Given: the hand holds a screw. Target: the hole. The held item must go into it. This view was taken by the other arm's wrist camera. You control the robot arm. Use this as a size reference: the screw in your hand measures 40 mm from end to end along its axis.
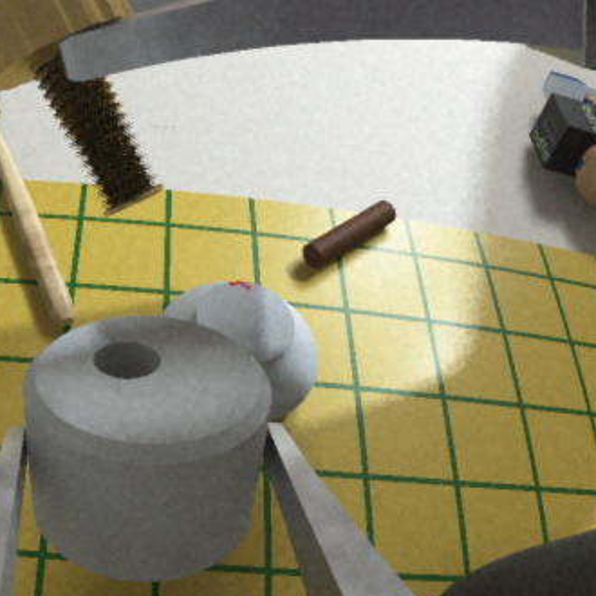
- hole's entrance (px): [126, 359]
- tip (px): [134, 202]
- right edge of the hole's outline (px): [160, 360]
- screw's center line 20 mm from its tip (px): [82, 99]
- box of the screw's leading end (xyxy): [104, 188, 165, 217]
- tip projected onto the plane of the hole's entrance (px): [131, 356]
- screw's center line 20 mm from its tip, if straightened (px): [136, 89]

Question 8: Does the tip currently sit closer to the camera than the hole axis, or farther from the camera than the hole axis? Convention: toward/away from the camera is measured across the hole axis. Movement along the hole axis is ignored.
farther

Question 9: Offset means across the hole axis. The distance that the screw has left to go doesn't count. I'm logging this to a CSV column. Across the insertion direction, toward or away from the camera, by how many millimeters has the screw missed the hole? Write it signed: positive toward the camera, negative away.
-1.3

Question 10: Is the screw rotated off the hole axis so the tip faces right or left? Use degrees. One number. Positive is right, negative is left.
26.7

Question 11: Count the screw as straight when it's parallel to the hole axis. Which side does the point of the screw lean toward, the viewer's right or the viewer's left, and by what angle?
The viewer's right, 26.7°

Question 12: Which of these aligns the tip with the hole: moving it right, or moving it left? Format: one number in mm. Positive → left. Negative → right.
0.9

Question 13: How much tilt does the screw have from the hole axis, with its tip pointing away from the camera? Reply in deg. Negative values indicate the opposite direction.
-18.4

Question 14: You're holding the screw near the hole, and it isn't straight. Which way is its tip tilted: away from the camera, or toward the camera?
toward
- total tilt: 32.1 degrees
